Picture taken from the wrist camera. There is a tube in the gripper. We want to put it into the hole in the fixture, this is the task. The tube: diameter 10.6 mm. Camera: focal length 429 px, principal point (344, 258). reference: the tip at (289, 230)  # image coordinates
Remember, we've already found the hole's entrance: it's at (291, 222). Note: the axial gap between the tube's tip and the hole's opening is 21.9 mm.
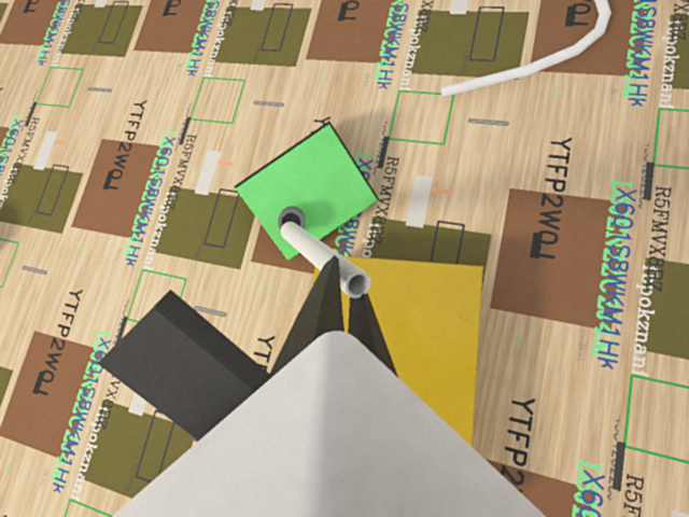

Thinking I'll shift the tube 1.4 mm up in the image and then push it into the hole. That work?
Not yet. Tilt the tube's back end 17° left, pivoting on its tip. Then make that move, and slide it straight in.
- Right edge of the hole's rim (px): (300, 222)
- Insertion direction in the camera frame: [-0.08, -0.24, 0.97]
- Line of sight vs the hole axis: 9°
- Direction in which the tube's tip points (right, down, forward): [-0.37, -0.26, 0.89]
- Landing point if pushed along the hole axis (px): (291, 224)
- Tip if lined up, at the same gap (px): (290, 228)
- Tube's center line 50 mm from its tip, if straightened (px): (285, 250)
